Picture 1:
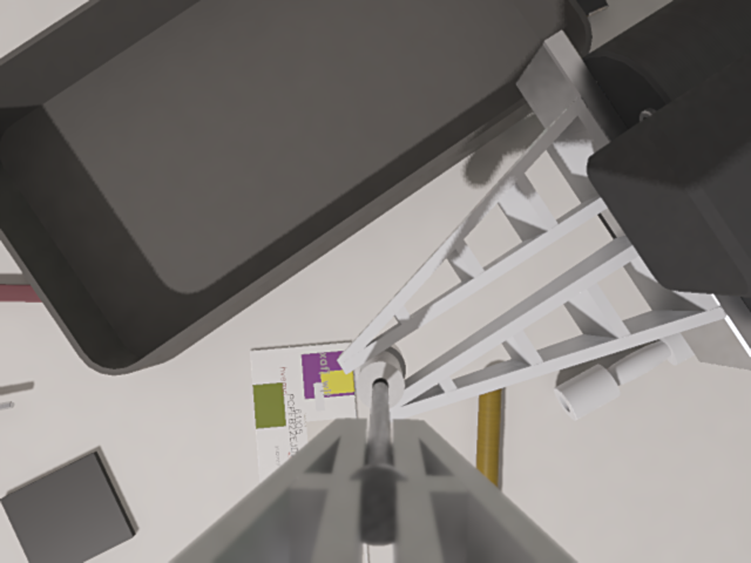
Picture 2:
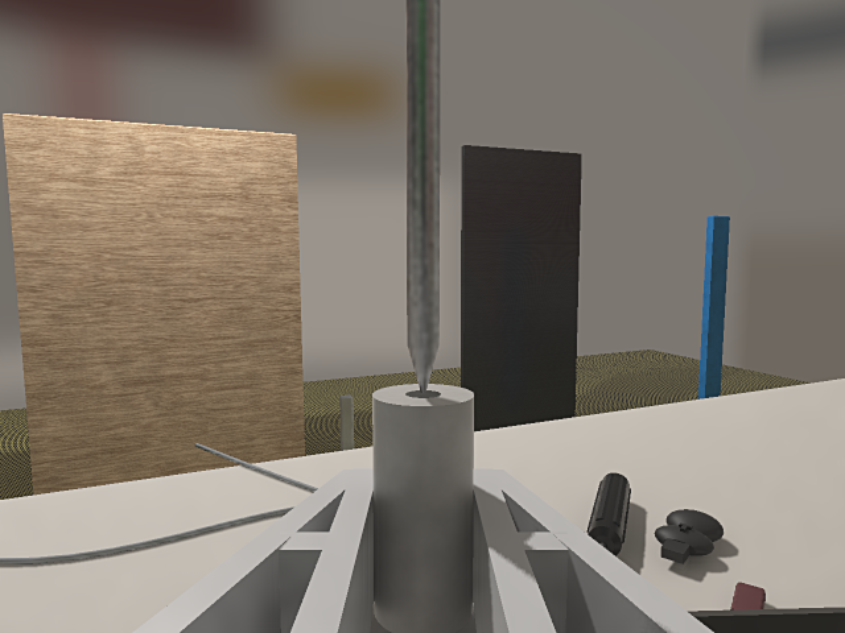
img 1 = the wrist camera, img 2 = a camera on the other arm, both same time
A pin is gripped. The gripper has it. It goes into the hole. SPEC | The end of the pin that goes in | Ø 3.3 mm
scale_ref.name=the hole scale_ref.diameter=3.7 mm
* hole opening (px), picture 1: (380, 386)
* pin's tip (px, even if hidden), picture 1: (380, 386)
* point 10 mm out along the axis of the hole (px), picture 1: (380, 395)
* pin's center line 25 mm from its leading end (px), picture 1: (380, 412)
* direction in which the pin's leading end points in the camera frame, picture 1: [0.01, 0.03, 1.00]
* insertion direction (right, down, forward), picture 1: [0.01, 0.03, 1.00]
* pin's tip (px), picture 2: (423, 392)
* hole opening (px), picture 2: (423, 394)
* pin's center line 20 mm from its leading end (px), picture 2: (423, 196)
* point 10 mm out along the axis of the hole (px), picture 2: (423, 297)
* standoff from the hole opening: 0.1 mm
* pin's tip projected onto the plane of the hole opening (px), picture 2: (423, 394)
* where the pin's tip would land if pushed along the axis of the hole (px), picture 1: (380, 386)

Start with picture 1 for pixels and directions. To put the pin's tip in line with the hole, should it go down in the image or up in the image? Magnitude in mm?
0.0 mm

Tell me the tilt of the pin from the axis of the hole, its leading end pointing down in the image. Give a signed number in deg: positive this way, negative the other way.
0

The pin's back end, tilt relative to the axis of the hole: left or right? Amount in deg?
0°
